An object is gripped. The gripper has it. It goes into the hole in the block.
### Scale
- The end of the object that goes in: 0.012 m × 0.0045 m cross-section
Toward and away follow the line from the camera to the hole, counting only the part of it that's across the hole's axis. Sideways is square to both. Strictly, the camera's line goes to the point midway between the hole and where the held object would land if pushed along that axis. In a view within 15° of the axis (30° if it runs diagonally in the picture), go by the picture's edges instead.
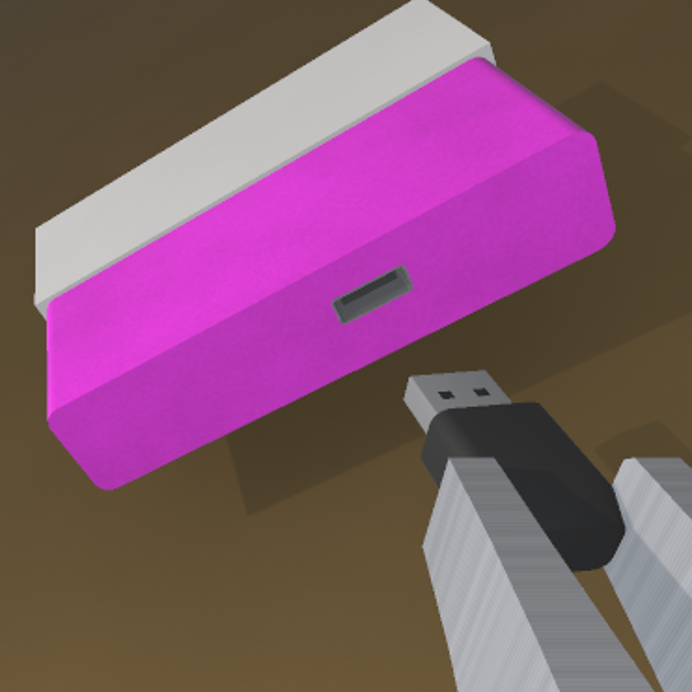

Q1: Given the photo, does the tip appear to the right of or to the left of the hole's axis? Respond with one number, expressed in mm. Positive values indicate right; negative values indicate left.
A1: 2.1
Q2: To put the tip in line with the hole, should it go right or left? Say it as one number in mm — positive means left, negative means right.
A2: 2.1
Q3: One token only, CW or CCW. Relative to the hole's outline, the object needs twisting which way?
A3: CCW
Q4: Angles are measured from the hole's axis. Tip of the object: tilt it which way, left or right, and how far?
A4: 3° to the right
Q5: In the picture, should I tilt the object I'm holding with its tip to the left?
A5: No
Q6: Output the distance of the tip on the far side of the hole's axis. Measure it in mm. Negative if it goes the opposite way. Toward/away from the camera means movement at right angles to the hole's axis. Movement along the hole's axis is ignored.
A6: 5.5
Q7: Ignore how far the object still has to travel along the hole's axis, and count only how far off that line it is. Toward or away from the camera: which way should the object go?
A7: Toward the camera
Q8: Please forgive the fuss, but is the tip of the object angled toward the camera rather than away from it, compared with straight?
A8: Yes
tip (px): x=444, y=384
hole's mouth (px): x=372, y=295
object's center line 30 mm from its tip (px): x=544, y=517
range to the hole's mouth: 15.9 cm
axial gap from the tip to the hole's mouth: 22.7 mm
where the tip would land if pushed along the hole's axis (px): x=397, y=310
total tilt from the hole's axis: 4°
